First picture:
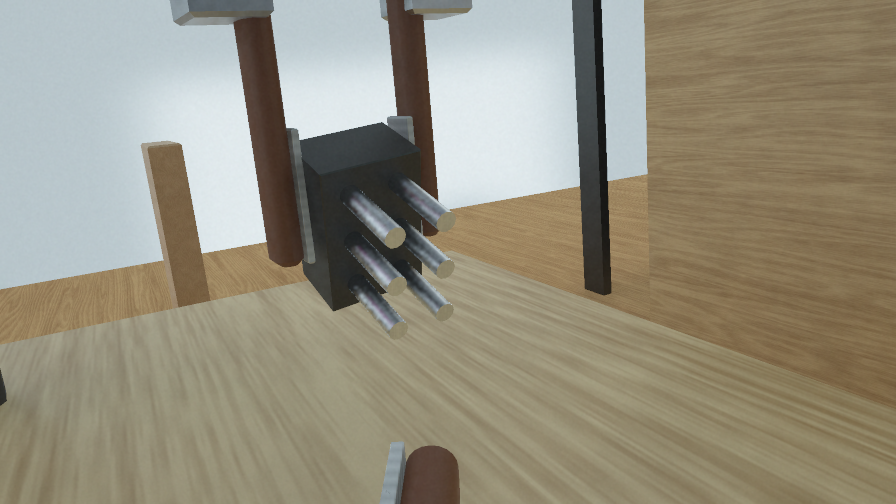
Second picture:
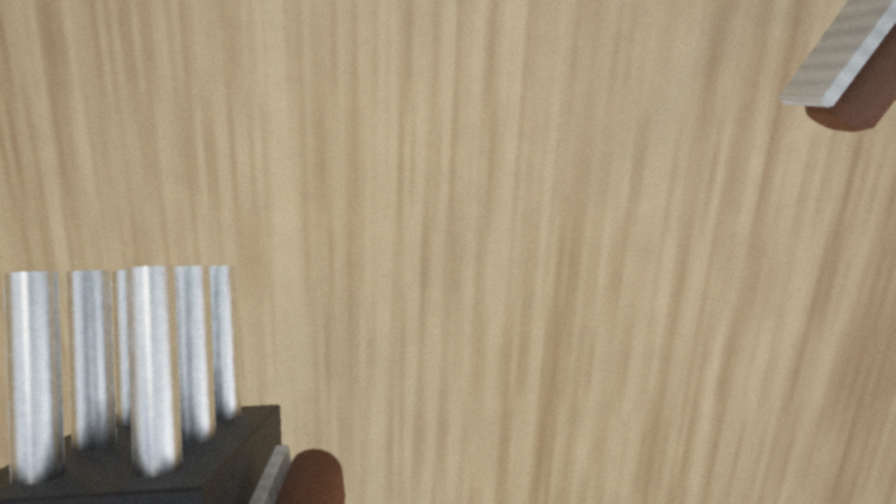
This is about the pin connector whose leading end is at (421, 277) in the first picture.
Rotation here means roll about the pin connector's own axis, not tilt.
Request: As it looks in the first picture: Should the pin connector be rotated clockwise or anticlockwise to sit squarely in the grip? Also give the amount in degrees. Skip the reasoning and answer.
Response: 6° clockwise

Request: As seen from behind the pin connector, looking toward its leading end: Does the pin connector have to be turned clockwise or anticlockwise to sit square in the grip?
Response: anticlockwise

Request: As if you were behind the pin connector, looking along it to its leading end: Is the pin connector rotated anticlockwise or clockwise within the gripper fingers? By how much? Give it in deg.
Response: 6° clockwise
